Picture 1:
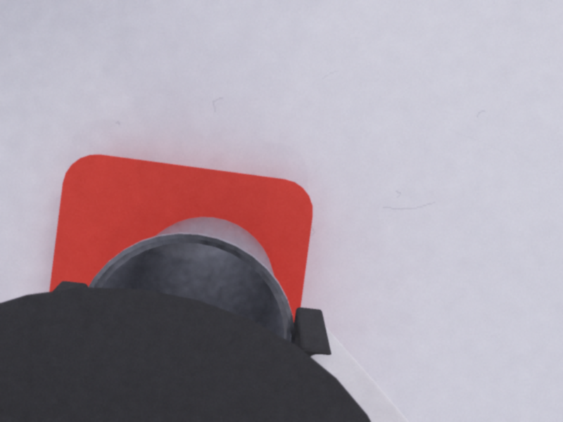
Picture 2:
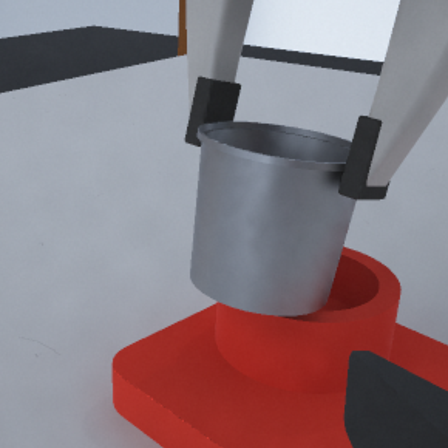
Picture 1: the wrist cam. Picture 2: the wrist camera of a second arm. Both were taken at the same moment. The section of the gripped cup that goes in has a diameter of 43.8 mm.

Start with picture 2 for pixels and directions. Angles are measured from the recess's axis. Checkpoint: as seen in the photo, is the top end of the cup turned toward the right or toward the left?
right

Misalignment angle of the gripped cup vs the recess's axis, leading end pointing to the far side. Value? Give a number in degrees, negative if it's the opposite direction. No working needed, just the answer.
-5.4

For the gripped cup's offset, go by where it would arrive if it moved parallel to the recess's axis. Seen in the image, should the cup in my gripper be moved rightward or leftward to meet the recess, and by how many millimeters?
Rightward, 15.7 mm

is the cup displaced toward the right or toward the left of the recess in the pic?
toward the left

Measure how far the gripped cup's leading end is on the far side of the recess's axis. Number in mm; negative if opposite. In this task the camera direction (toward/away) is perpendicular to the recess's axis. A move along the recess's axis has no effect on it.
-17.1

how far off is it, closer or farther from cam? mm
closer, 17.1 mm
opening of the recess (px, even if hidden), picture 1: x=189, y=350
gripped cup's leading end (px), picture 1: x=205, y=284
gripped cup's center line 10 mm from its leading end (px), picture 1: x=202, y=293
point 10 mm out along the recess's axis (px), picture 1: x=186, y=360
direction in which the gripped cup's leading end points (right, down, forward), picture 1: [-0.04, -0.16, 0.99]
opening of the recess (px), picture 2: x=307, y=276
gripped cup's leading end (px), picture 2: x=258, y=284
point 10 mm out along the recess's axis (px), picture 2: x=310, y=249
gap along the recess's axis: 4.0 mm
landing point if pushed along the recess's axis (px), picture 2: x=257, y=295
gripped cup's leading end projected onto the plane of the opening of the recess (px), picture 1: x=206, y=282

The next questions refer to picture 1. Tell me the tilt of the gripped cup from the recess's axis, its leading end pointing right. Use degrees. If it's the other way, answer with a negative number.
2.1

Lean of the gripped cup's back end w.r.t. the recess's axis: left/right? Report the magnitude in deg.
2.1° left

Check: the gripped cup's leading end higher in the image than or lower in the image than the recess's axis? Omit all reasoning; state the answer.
higher
